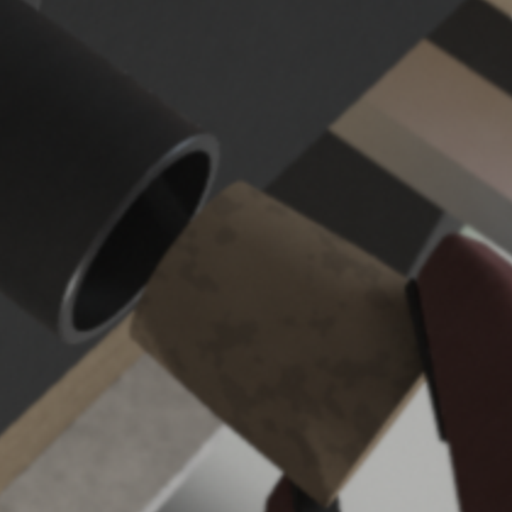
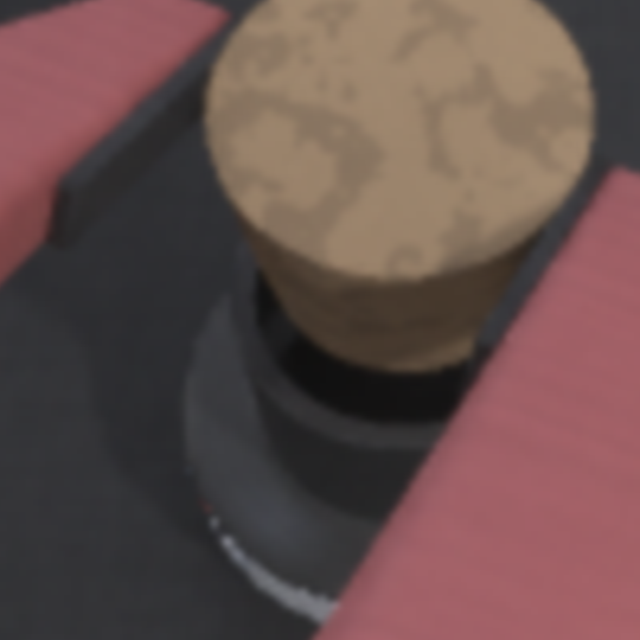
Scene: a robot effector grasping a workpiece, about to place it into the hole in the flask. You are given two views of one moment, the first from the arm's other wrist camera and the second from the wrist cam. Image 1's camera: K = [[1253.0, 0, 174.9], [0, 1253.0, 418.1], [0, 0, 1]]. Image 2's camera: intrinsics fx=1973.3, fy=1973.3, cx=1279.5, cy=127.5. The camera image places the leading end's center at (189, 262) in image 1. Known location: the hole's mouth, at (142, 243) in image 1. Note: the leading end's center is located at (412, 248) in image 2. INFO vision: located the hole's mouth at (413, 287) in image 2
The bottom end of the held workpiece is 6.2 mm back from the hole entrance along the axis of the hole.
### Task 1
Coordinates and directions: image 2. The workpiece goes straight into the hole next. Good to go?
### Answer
Not yet. Shift the workpiece 1.9 mm toward the camera. Then slide it straight in.
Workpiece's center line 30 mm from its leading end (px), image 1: (379, 401)
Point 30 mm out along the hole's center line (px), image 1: (330, 383)
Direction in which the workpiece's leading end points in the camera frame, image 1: [-0.78, -0.60, 0.17]
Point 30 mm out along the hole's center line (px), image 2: (406, 175)
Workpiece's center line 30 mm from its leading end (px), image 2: (407, 123)
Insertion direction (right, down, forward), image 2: [-0.35, 0.39, 0.85]
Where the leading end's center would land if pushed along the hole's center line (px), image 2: (413, 269)
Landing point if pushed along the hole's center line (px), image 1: (151, 234)
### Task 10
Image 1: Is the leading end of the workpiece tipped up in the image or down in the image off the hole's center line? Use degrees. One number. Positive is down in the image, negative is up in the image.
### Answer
0
